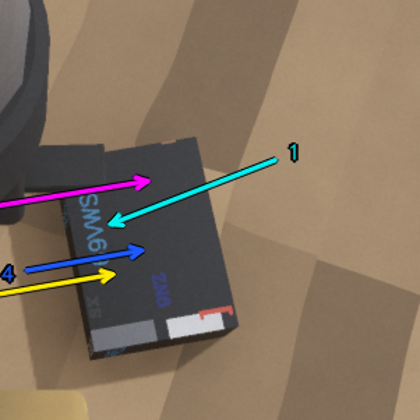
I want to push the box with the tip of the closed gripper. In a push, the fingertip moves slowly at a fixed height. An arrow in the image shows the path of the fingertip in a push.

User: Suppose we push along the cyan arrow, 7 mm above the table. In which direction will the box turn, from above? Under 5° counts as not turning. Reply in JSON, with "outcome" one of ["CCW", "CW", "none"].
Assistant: {"outcome": "CCW"}

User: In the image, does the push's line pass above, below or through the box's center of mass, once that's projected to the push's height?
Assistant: Above it

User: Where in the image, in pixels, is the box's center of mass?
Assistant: (142, 249)

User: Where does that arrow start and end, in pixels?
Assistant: From (275, 160) to (110, 224)
